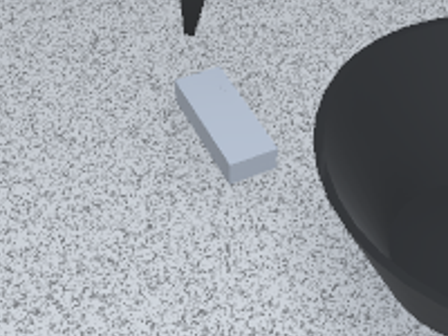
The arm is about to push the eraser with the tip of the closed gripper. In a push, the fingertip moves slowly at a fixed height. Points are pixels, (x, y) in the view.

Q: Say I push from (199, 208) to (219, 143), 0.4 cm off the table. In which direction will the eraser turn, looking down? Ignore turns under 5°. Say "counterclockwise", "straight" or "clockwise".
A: counterclockwise
